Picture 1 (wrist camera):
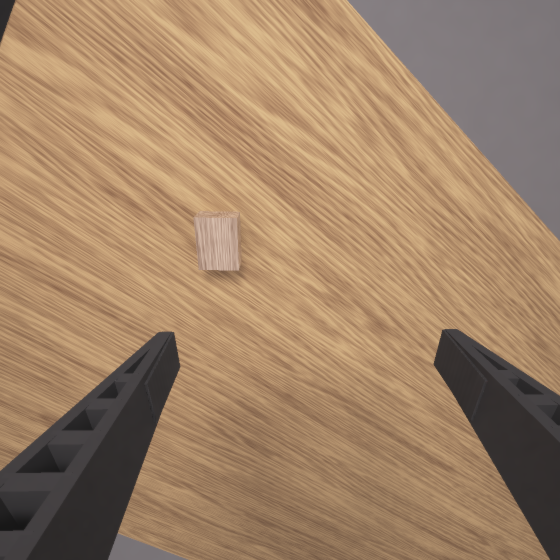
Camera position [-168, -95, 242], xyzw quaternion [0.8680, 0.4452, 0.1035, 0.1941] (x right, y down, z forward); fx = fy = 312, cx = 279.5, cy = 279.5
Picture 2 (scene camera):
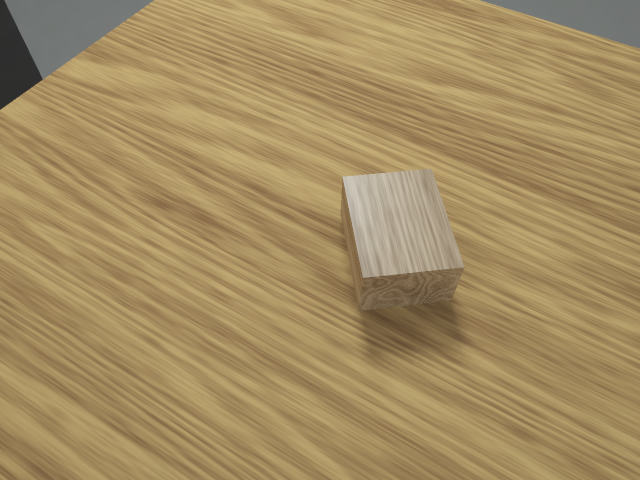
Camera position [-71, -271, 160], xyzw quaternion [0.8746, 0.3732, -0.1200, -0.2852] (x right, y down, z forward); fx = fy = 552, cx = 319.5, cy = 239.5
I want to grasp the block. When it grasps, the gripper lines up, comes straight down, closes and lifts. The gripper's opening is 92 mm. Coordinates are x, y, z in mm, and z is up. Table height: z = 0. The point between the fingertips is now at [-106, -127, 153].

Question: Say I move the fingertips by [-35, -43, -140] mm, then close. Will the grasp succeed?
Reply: Yes.

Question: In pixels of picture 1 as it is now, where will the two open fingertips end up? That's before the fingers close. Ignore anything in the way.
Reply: [156, 229] and [278, 228]

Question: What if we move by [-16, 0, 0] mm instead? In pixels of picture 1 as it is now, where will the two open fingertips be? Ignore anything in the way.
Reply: [144, 318] and [418, 316]

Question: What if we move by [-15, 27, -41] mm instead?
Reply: [225, 237] and [436, 235]
